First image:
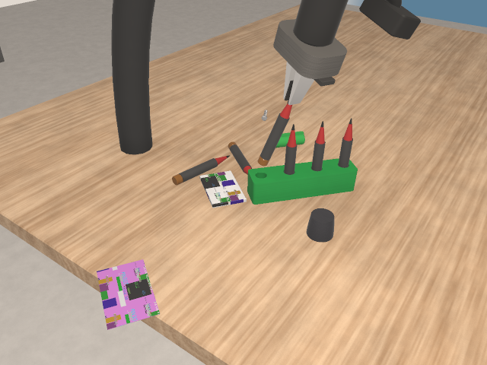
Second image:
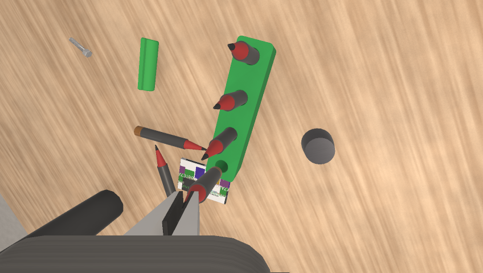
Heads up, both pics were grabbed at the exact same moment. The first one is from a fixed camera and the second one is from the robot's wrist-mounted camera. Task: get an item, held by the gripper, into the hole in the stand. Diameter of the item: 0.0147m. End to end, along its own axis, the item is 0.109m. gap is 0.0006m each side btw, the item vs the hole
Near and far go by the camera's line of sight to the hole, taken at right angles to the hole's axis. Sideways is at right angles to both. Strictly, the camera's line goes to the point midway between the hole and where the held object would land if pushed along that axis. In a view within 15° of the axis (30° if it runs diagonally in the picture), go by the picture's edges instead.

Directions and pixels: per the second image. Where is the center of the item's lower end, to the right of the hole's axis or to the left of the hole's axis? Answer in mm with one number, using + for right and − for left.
-1
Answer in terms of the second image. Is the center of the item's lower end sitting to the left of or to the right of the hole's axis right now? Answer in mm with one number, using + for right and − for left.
-1
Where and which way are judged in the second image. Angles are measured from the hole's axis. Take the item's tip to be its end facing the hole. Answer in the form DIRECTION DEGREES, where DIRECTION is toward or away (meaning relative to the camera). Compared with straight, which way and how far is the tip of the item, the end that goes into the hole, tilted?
away 19
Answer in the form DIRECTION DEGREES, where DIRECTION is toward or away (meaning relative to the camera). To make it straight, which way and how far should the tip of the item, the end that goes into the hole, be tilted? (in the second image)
toward 19
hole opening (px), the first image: (261, 175)
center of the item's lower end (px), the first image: (262, 163)
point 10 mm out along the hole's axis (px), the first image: (261, 169)
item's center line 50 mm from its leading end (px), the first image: (276, 133)
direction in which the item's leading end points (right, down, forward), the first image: [-0.34, 0.75, 0.56]
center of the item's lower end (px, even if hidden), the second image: (215, 172)
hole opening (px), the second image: (221, 166)
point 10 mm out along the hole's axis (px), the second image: (218, 170)
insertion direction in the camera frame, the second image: [0.25, -0.27, 0.93]
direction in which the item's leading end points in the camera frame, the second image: [0.06, -0.01, 1.00]
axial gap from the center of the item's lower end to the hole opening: 19 mm
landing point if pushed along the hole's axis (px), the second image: (221, 165)
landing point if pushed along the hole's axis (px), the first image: (261, 174)
